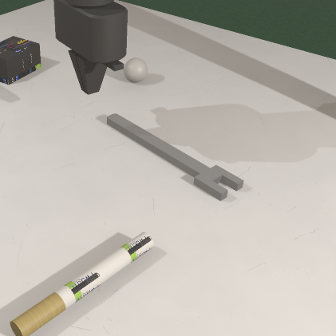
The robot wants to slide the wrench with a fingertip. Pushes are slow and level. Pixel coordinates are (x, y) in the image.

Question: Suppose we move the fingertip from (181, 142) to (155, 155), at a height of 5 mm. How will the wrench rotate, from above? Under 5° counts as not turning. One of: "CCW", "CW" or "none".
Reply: CCW
